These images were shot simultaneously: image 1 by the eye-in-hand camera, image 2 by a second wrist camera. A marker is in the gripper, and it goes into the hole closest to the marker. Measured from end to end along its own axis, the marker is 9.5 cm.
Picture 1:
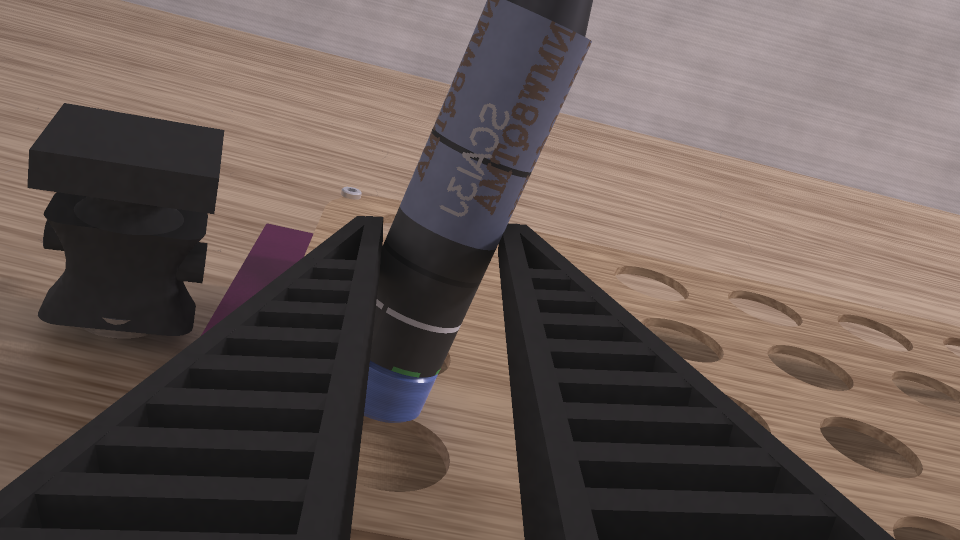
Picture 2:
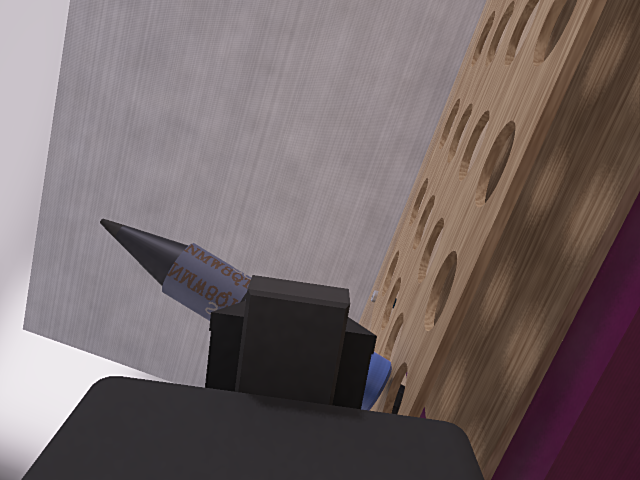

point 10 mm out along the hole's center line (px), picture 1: [398, 396]
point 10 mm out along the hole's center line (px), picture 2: [358, 388]
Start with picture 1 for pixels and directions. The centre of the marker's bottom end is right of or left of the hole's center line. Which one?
left
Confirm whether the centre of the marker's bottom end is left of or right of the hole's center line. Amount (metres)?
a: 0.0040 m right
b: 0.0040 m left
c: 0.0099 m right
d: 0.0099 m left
b
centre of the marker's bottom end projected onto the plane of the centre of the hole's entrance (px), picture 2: [388, 392]
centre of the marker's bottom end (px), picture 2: [378, 388]
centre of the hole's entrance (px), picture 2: [393, 400]
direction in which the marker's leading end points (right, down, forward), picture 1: [-0.40, 0.88, 0.25]
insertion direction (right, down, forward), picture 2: [0.94, 0.33, -0.01]
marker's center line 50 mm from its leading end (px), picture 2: [230, 299]
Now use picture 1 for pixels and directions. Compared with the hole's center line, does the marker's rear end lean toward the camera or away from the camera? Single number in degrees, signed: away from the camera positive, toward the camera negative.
6.3
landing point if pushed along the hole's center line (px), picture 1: [369, 412]
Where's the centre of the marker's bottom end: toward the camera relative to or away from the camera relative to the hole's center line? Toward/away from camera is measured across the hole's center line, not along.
away
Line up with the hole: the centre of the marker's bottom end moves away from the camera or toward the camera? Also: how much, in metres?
toward, 0.0094 m
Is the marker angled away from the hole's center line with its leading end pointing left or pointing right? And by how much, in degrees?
left, 9.9 deg
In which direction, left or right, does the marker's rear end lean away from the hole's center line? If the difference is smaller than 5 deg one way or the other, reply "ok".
right
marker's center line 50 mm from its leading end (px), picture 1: [492, 127]
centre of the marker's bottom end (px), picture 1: [372, 397]
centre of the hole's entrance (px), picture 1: [385, 448]
